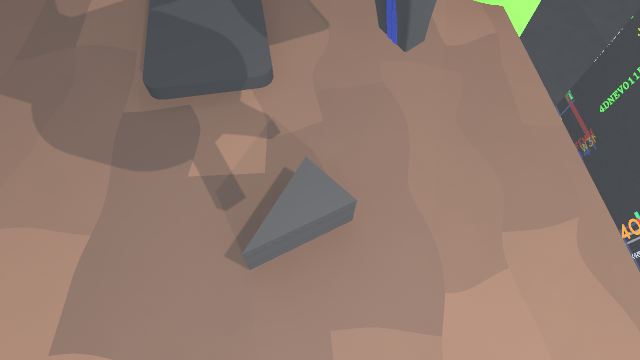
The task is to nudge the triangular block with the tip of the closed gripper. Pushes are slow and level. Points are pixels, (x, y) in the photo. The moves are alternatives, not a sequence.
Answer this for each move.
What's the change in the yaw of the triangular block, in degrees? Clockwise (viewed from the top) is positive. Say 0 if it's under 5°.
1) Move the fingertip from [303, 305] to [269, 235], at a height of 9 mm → 30
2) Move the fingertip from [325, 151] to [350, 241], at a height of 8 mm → 26
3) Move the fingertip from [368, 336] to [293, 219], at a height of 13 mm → 29
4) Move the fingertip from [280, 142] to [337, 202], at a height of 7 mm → 54
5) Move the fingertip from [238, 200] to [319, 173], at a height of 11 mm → 27
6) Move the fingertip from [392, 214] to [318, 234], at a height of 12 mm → 0
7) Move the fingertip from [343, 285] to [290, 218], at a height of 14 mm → 33
